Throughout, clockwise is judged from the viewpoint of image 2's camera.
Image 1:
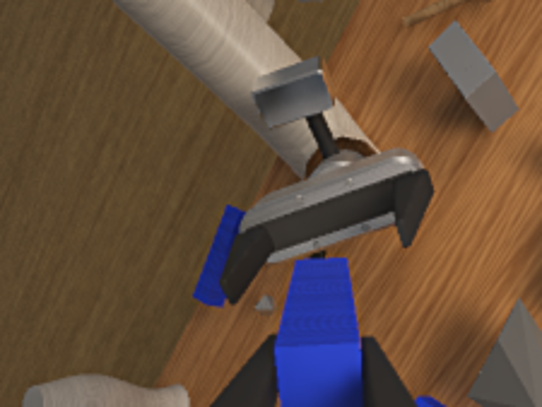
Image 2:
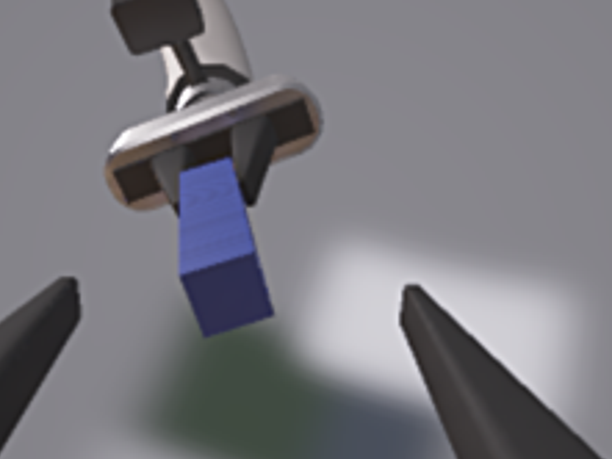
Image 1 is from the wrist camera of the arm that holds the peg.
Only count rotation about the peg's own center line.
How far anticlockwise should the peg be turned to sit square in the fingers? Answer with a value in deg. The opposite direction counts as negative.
4.3
